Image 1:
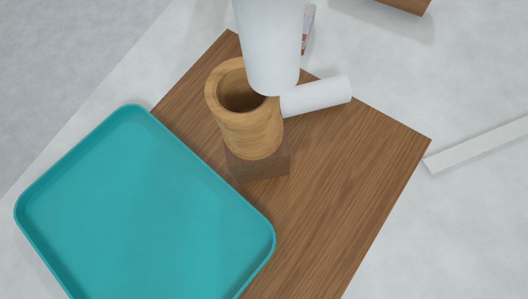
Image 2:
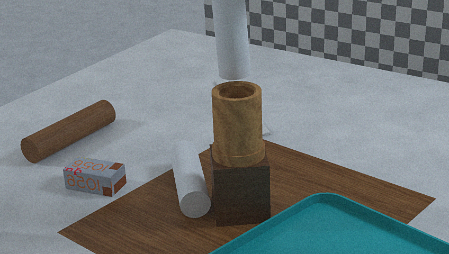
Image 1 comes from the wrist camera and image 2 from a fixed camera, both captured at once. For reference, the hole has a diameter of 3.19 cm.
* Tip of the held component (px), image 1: (273, 74)
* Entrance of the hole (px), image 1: (241, 87)
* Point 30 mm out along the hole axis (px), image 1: (232, 53)
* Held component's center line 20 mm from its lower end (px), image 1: (271, 48)
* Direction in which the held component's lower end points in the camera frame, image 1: [0.07, 0.39, 0.92]
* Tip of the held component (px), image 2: (234, 73)
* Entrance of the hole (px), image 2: (236, 90)
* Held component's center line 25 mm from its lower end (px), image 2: (232, 48)
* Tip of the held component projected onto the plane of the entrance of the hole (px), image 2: (235, 82)
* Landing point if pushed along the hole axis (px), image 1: (273, 82)
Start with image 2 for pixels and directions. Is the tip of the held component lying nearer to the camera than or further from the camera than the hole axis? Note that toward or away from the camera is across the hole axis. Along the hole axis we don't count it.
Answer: Further
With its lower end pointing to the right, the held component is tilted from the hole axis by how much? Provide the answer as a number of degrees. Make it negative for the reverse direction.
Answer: 2.9
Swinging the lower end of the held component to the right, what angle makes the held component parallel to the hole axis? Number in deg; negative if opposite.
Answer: -2.9
